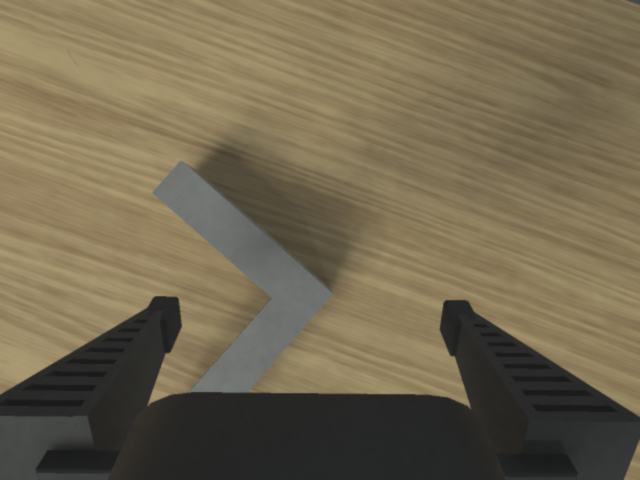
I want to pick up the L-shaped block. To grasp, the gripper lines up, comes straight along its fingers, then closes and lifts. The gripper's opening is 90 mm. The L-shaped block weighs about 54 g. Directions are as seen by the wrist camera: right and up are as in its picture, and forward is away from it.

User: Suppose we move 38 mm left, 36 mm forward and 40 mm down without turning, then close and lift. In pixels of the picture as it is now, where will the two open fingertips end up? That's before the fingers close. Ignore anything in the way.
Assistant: (113, 395) and (328, 397)

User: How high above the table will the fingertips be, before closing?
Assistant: 16 mm

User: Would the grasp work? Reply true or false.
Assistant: true

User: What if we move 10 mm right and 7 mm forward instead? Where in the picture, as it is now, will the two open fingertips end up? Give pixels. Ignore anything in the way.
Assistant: (213, 309) and (462, 312)

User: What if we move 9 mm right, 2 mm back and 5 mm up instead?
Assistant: (205, 299) and (469, 303)

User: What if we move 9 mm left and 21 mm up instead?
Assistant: (153, 251) and (414, 255)

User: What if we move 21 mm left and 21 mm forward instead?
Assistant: (141, 304) and (373, 307)
